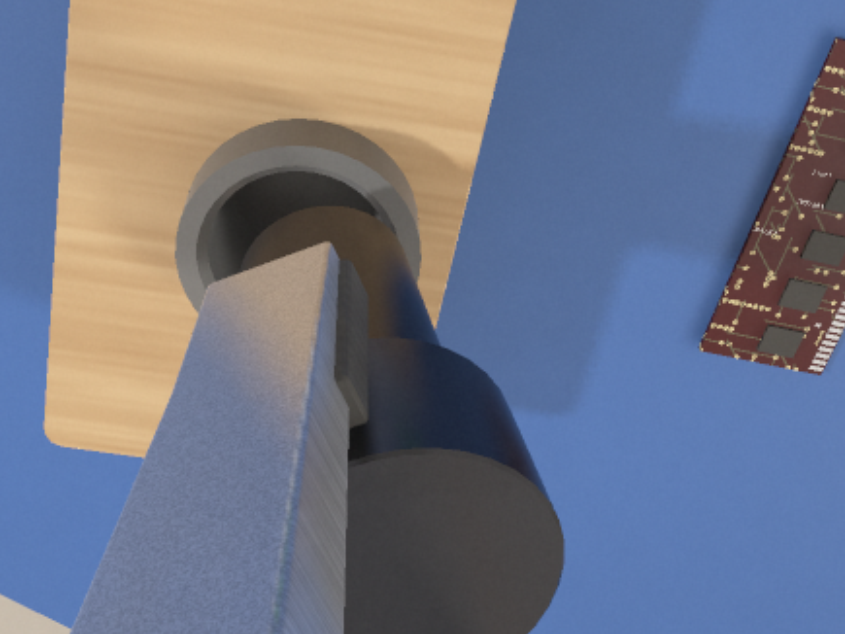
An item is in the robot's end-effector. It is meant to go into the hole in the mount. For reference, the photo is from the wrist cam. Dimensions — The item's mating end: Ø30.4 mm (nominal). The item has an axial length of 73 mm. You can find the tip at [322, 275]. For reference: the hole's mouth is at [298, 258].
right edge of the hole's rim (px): [389, 266]
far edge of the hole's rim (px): [292, 335]
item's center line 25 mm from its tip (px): [342, 357]
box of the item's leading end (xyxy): [248, 210, 394, 337]
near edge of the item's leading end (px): [328, 210]
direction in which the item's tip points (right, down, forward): [-0.17, -0.47, 0.87]
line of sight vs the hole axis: 30 deg
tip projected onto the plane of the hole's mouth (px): [324, 250]
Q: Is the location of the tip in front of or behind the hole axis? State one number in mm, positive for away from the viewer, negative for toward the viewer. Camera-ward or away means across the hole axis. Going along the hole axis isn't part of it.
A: -2
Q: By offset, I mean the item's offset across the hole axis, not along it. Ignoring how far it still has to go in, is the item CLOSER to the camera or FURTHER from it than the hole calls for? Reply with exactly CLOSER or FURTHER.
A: CLOSER
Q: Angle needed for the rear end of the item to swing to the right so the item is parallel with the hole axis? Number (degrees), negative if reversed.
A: -9
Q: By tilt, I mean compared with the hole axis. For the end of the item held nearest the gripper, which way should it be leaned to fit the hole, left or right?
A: left
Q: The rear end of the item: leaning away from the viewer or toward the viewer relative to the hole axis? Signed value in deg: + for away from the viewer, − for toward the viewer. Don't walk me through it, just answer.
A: 0
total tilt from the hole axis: 9 deg
